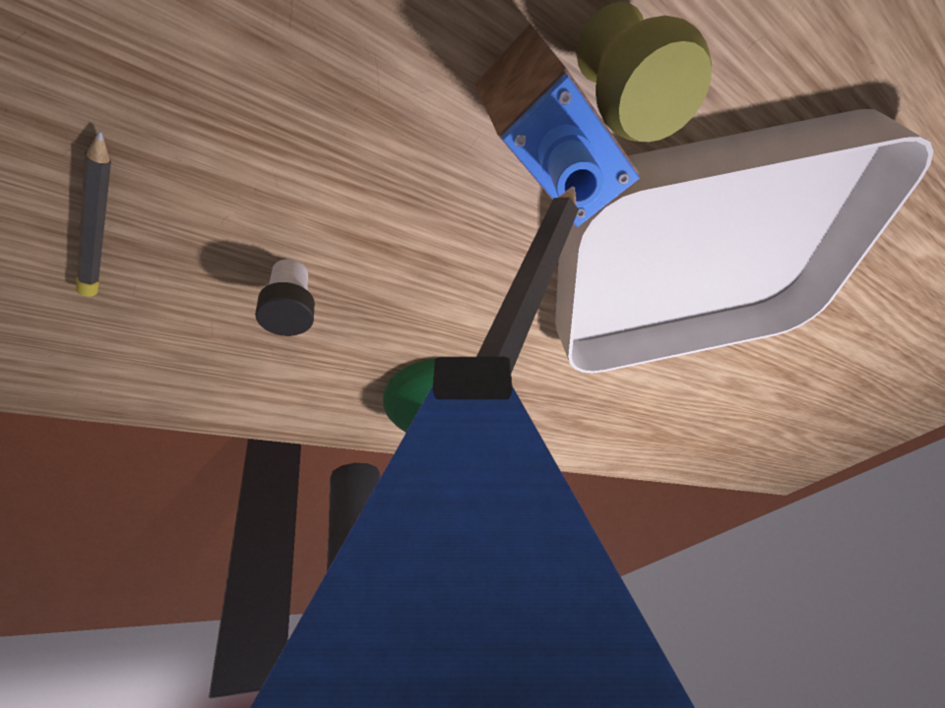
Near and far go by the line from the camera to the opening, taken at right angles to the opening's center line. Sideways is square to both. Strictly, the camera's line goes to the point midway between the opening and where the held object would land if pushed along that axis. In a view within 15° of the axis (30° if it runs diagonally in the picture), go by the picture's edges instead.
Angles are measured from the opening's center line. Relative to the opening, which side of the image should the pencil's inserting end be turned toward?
Left
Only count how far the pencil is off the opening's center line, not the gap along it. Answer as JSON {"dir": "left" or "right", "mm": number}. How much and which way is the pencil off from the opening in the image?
{"dir": "left", "mm": 2.5}
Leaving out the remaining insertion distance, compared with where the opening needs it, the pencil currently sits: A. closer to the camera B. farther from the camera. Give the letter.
A
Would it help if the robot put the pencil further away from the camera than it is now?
Yes
